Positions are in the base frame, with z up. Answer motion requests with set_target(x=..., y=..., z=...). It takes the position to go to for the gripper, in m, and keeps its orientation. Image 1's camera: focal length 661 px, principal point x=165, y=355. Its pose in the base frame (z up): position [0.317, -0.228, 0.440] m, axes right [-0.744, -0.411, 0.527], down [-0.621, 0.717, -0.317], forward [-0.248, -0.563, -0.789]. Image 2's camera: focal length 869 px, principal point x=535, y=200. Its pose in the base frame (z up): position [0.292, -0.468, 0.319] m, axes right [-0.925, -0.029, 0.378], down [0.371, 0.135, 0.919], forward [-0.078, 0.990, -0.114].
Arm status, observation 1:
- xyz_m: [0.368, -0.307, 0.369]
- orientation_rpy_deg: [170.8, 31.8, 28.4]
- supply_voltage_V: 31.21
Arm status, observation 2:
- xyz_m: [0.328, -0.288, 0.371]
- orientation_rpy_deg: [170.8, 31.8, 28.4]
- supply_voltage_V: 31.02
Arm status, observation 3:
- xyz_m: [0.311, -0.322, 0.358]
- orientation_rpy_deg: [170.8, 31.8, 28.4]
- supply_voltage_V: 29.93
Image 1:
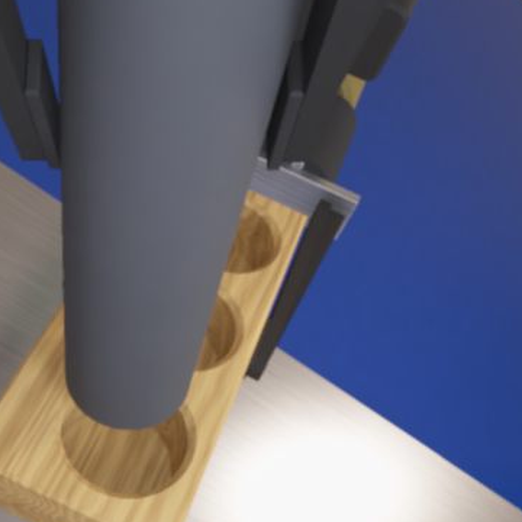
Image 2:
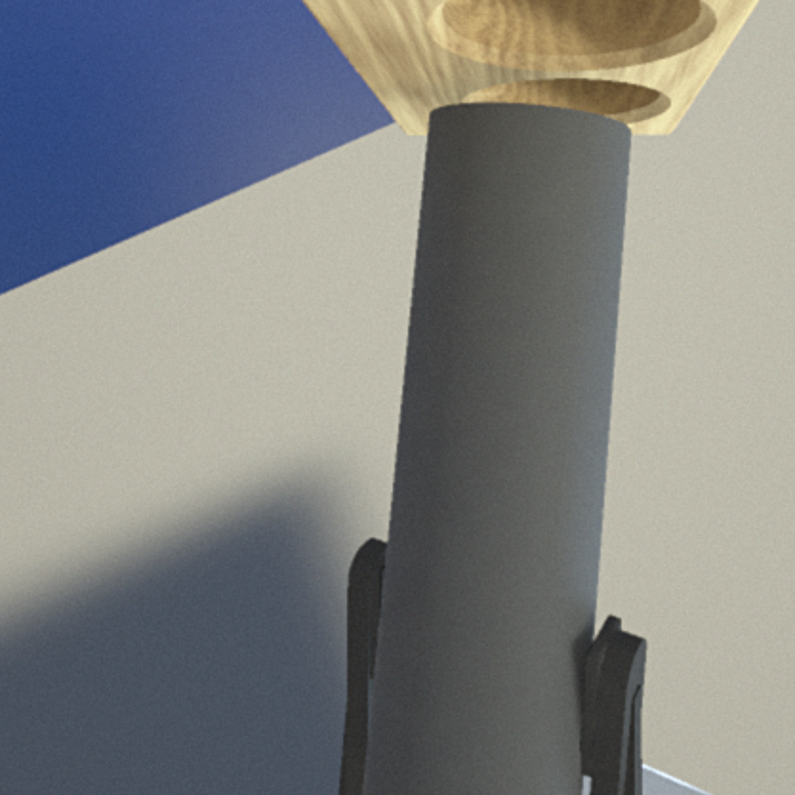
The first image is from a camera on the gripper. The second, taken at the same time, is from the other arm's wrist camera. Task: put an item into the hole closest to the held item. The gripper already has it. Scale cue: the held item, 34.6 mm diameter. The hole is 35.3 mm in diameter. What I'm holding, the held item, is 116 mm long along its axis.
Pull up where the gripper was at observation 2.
[0.328, -0.288, 0.371]
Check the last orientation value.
[170.8, 31.8, 28.4]
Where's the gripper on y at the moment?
-0.322
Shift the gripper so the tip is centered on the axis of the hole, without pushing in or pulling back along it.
set_target(x=0.305, y=-0.310, z=0.361)
